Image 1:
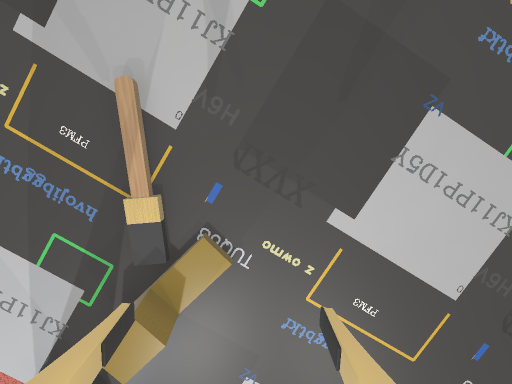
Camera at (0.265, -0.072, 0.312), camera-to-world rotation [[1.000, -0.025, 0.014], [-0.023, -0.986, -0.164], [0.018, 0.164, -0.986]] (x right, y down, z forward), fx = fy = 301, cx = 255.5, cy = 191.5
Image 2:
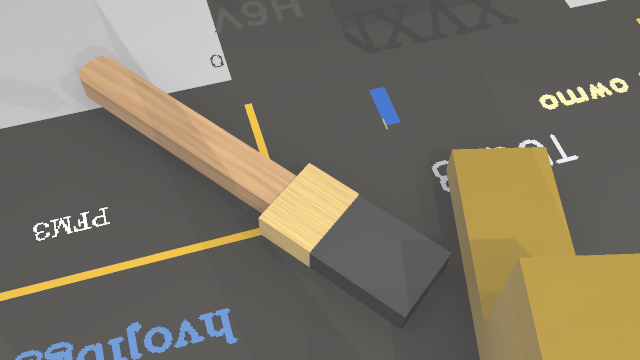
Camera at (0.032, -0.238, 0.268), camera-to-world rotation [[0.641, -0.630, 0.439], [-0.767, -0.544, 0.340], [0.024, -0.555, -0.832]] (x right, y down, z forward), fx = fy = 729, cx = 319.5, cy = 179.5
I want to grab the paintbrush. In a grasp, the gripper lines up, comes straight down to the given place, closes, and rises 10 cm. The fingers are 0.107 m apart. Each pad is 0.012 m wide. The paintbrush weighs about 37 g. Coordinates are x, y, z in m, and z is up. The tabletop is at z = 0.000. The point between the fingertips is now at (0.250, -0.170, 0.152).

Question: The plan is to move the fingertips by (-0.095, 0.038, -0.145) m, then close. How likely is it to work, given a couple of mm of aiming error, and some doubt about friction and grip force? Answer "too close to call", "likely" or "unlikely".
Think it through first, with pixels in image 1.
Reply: Open fingertips: (92, 201) and (197, 204)
Their height above the table: 0.006 m
Way in: clear.
The fingers overlap it by 0.007 m from their tips.
Width at the pads: 0.035 m
Once gripped, the pads press on it head-on.
Weight: about 37 g
Center of mass: (141, 188), 0.014 m horizontally from the middle of where it's gripped
The pads can hold that.
Answer: likely

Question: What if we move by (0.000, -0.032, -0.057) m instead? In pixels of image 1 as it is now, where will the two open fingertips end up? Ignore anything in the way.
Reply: (166, 309) and (302, 312)

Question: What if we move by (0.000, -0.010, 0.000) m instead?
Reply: (136, 327) and (319, 330)

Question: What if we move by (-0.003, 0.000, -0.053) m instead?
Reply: (157, 272) and (300, 275)

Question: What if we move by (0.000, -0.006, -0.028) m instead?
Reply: (151, 296) and (310, 300)

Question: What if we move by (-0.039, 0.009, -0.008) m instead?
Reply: (72, 291) and (252, 295)

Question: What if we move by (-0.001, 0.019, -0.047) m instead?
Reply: (155, 251) and (303, 255)

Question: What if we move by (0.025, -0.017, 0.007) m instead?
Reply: (177, 344) and (365, 348)

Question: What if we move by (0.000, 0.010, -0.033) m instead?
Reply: (151, 270) and (309, 274)
